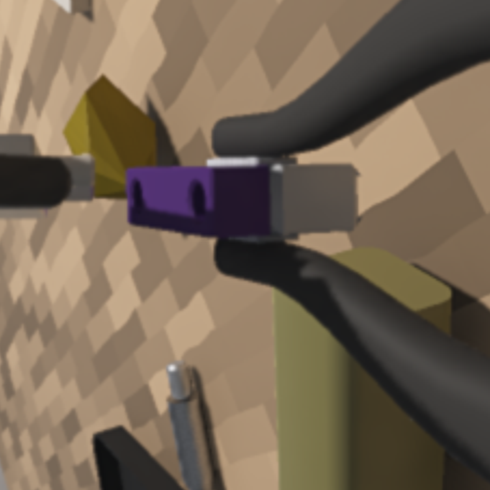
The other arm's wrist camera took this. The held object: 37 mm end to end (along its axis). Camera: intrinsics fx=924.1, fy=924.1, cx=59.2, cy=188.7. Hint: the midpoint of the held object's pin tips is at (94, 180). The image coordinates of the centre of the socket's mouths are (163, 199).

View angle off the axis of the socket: 68.2°

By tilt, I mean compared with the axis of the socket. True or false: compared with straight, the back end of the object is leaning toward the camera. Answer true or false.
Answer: false

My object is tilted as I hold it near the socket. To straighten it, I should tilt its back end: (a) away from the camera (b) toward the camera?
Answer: b

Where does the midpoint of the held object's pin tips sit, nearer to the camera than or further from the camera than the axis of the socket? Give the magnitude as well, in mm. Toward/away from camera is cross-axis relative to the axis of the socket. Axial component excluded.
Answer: 0 mm
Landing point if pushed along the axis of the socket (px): (163, 177)
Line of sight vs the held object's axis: 89.7°

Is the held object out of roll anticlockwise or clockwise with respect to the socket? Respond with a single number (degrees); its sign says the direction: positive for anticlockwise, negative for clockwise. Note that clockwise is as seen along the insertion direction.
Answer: 7.0
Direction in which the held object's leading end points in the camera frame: [1.00, -0.02, -0.03]

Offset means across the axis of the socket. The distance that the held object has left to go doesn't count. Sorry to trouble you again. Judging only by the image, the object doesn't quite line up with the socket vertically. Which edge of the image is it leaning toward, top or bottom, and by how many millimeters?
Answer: Top, 3 mm

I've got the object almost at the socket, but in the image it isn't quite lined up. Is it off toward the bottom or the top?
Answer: top
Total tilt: 17.3°
